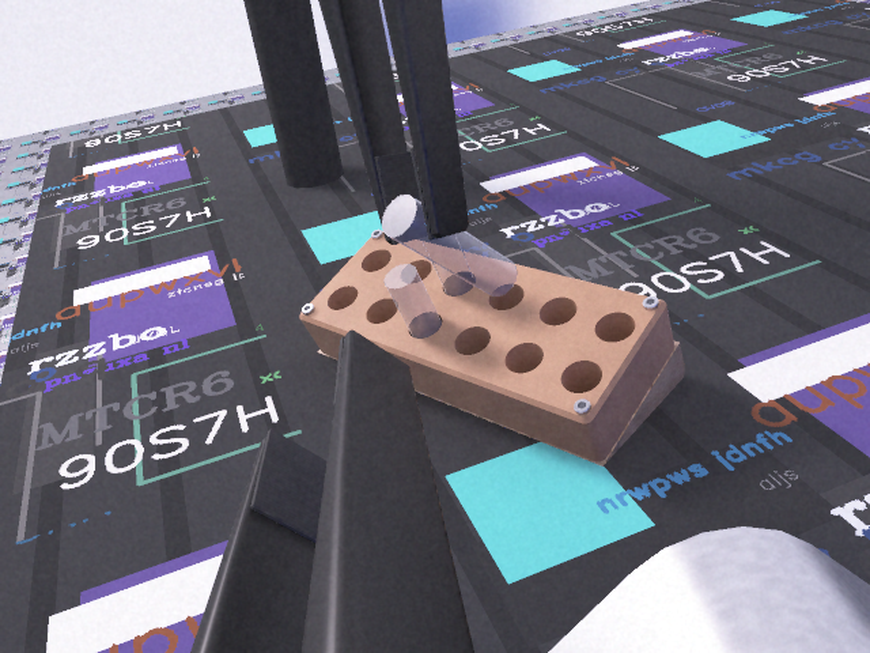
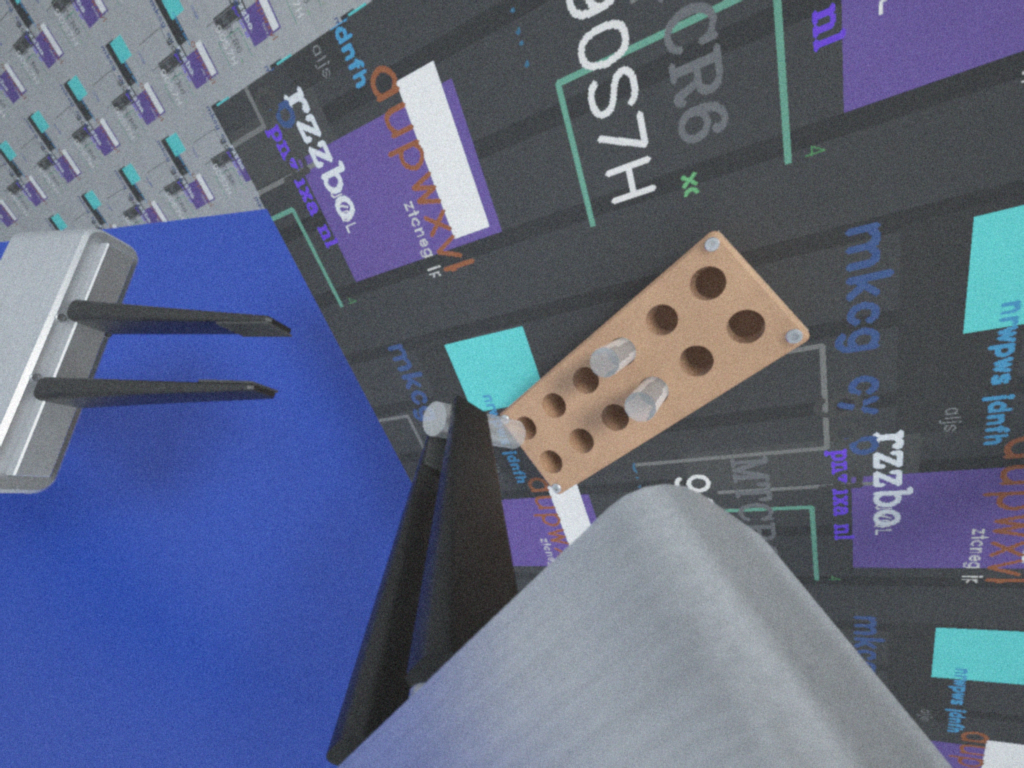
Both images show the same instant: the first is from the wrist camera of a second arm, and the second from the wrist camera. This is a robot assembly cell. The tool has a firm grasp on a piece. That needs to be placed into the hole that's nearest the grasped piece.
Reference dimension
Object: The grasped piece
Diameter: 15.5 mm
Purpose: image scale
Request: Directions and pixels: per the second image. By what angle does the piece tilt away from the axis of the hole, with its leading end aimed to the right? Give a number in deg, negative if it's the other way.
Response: 12
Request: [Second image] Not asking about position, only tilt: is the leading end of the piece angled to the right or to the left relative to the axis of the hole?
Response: right
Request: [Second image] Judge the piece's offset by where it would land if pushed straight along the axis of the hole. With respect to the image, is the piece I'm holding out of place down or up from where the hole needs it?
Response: down
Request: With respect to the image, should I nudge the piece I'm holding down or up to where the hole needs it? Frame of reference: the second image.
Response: up
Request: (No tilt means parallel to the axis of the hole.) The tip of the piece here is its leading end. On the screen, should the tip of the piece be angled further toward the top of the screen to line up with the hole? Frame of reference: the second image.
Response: Yes
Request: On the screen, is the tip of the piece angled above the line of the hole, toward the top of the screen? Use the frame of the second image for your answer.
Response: No
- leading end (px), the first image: (501, 278)
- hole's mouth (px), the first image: (524, 357)
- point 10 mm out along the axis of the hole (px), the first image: (518, 342)
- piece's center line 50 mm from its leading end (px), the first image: (416, 226)
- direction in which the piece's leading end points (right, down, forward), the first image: [0.63, 0.31, 0.71]
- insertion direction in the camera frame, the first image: [0.32, 0.67, 0.67]
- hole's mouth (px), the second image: (553, 405)
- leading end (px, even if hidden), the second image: (515, 434)
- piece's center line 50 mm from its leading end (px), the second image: (448, 421)
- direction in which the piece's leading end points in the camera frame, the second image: [0.61, 0.22, 0.76]
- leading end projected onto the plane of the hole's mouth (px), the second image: (550, 410)
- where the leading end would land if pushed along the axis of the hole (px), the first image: (532, 358)
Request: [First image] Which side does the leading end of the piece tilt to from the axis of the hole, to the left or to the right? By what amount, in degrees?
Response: right, 24 degrees
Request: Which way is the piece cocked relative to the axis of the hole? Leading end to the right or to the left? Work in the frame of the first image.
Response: right
